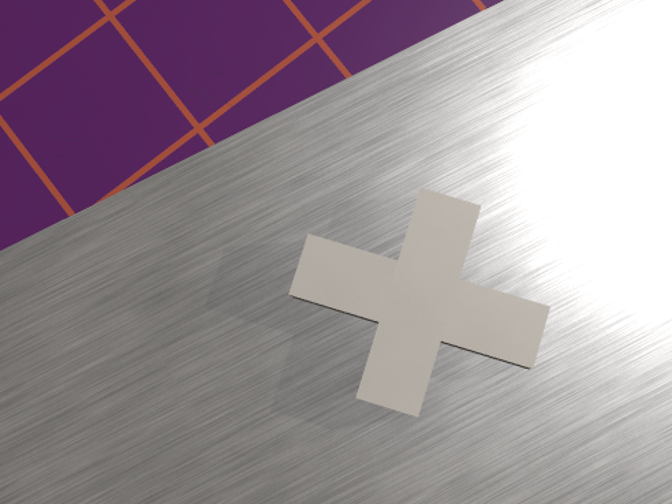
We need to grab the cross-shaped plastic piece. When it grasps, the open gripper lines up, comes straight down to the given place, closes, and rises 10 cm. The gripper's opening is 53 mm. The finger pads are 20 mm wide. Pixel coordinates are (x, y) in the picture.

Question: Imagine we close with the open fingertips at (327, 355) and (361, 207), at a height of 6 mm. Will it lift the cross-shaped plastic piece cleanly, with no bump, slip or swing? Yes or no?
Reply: Yes
